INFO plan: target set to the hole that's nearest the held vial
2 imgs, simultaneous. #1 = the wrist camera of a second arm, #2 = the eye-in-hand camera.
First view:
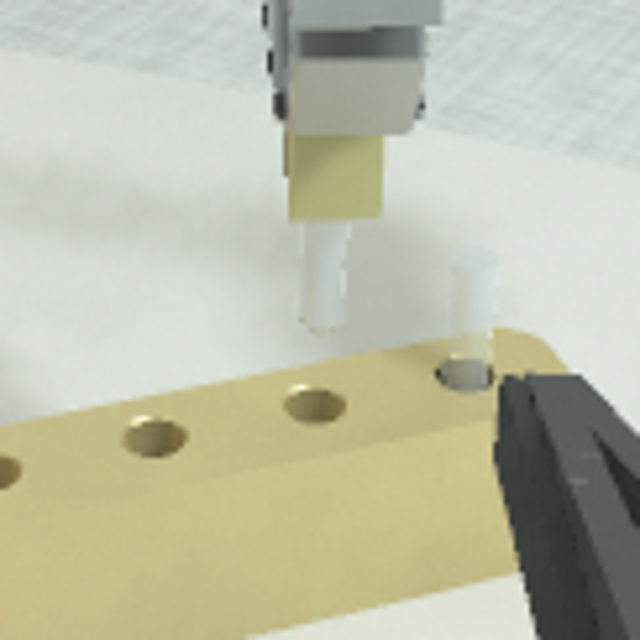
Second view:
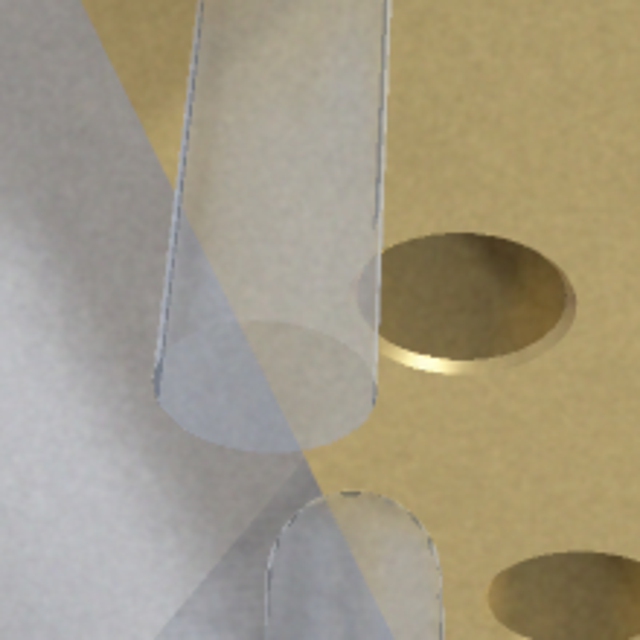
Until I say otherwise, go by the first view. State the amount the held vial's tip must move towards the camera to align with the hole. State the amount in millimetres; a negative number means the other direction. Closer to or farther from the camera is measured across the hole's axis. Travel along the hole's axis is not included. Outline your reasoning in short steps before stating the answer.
The first view: leading end at (319, 330), hole at (314, 403)
The second view: leading end at (353, 505), hole at (461, 305)
Let g be the gap along the axis, d the offset away from the first view's camera, and s the offset to the right in the first view
s ≈ 0.6 mm
In the first view it looks 13.5 mm out along the axis: 0.79 g + 0.61 d = 13.5
In the second view it looks -5.1 mm across the axis (right is positive): -0.99 d + 0.13 s = -5.1
Solving: g = 13.1 mm, d = 5.2 mm
=> 5.2
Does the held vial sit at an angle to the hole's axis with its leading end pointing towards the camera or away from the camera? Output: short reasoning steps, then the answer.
Leading end at (319, 330)
20 mm back along its center line: (323, 240)
If it were straight, that would be at (322, 237)
The difference has a component of 2.4 px towards the camera
At about 3.03 px/mm, that's 2.4 / 3.03 = 0.8 mm
Its back end leans asin(0.8 / 20) = 2° that way, so its leading end points away from the camera
=> away
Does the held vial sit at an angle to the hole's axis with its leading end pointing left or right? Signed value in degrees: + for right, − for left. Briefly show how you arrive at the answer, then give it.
Leading end at (319, 330)
20 mm back along its center line: (323, 240)
If it were straight, that would be at (322, 237)
The difference has a component of 0.6 px right
At about 5.73 px/mm, that's 0.6 / 5.73 = 0.1 mm
Its back end leans asin(0.1 / 20) = 0° that way
=> 0
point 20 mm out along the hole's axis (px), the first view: (316, 315)
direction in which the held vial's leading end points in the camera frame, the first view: [0.00, 0.74, 0.67]
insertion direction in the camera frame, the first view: [0.01, 0.77, 0.64]
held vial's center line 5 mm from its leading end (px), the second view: (353, 597)
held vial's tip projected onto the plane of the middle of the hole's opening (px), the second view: (363, 289)
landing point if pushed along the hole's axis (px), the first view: (318, 386)
